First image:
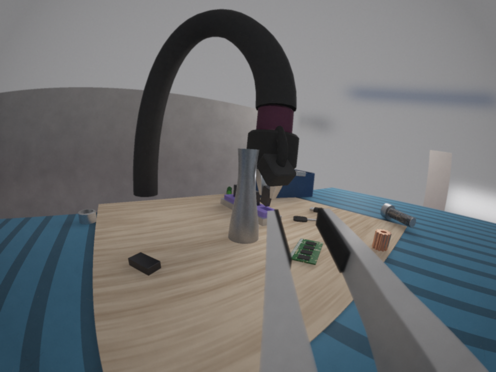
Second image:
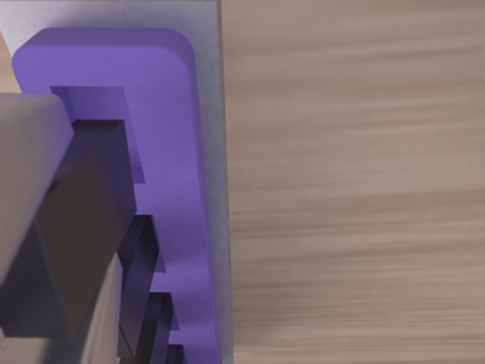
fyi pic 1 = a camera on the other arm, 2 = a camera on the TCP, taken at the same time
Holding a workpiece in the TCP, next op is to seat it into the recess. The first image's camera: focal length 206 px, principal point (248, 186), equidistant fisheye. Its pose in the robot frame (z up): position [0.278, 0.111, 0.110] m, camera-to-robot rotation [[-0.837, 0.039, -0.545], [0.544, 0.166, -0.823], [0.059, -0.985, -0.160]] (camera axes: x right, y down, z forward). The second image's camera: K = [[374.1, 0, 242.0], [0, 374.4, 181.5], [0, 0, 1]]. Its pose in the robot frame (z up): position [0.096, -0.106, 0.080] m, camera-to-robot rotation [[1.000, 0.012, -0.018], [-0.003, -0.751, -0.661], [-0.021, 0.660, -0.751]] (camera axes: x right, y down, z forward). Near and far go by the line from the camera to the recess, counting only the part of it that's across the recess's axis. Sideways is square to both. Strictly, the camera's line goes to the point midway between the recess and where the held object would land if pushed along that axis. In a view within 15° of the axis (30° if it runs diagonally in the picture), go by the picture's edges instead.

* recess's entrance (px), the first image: (266, 208)
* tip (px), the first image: (264, 204)
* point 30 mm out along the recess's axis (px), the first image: (267, 191)
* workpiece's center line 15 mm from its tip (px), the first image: (266, 196)
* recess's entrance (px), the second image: (102, 140)
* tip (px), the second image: (109, 166)
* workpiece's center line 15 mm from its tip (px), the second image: (74, 209)
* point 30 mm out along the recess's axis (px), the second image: (35, 268)
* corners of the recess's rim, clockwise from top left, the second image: (49, 86), (123, 86), (145, 184), (85, 183)
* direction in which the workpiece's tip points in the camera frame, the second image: [0.01, -0.44, 0.90]
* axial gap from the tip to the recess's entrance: 8 mm
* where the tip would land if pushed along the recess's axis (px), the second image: (121, 139)
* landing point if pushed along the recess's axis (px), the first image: (264, 208)
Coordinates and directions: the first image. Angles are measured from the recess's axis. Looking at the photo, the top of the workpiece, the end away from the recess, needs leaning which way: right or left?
left
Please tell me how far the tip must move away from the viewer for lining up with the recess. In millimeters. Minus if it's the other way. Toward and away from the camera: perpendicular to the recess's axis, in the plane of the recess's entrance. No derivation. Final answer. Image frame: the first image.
3
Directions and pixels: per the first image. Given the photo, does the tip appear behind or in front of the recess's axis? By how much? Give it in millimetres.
in front, 3 mm
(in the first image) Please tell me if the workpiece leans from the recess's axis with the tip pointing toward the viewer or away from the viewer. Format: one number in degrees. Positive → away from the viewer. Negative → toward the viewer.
12
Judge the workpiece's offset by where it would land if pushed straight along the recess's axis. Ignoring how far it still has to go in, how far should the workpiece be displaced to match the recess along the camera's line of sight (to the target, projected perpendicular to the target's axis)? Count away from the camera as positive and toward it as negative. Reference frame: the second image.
+2 mm
